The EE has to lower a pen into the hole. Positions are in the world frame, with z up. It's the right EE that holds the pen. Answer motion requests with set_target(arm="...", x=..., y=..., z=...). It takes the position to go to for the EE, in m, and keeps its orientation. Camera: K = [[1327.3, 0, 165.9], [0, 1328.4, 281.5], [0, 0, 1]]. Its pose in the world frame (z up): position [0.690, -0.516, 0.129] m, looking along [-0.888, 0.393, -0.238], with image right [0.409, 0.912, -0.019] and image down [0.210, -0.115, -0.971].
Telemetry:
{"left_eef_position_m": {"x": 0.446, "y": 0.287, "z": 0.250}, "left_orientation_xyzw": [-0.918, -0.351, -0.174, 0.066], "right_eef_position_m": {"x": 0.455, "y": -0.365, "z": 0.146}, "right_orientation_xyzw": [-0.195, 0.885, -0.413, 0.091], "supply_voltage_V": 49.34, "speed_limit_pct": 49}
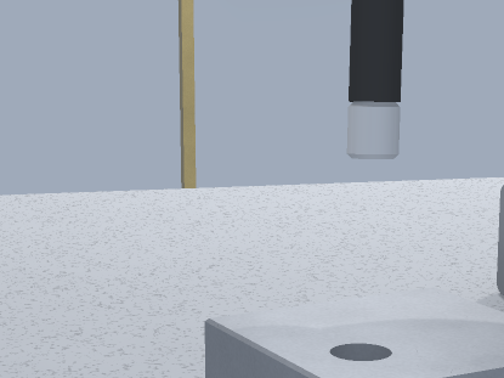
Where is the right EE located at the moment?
{"x": 0.455, "y": -0.365, "z": 0.146}

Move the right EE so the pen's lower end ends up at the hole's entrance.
set_target(arm="right", x=0.456, y=-0.368, z=0.105)

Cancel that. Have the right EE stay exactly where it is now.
set_target(arm="right", x=0.455, y=-0.365, z=0.146)
